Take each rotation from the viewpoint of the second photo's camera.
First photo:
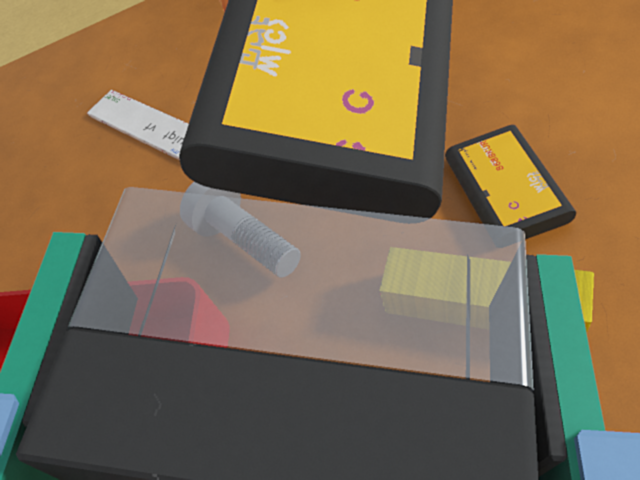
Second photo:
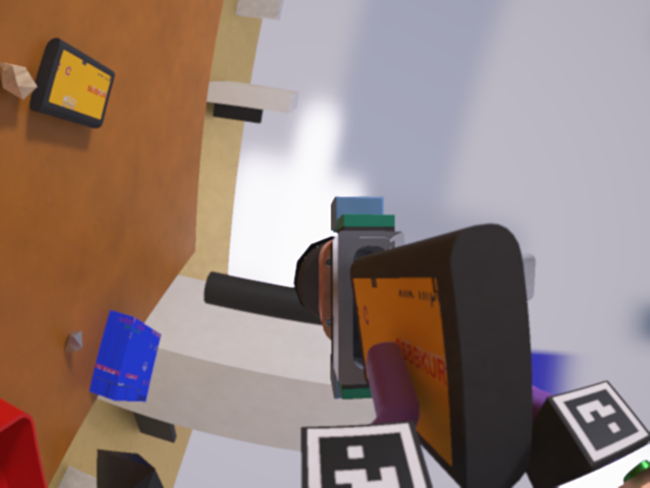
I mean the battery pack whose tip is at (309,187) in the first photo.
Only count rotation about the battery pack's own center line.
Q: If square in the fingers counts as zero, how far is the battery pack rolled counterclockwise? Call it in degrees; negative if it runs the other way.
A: 8
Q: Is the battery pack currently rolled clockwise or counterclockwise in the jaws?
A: counterclockwise
